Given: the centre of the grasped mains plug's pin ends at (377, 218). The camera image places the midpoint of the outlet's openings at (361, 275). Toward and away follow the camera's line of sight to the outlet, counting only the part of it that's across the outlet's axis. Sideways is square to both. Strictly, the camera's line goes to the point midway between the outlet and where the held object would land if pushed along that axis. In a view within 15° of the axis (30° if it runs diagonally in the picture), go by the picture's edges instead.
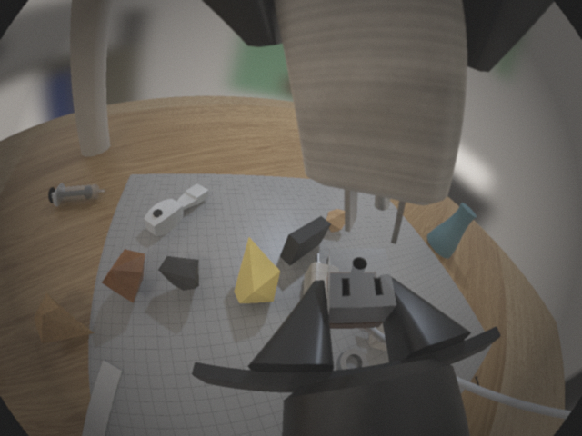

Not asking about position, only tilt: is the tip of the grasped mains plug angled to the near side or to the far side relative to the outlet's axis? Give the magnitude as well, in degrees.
0°

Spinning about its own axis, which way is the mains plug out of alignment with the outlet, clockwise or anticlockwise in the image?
It's out clockwise.

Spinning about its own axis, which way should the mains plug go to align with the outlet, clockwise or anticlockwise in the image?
It should go anticlockwise.

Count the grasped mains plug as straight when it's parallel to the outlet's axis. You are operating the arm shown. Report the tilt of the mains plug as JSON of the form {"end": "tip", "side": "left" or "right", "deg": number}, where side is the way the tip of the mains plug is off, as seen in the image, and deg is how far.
{"end": "tip", "side": "right", "deg": 5}
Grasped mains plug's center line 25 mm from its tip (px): (383, 132)
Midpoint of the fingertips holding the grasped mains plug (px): (376, 44)
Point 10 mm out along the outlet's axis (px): (365, 260)
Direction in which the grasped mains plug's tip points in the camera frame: [0.17, 0.76, 0.63]
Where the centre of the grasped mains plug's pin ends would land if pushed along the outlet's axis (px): (360, 276)
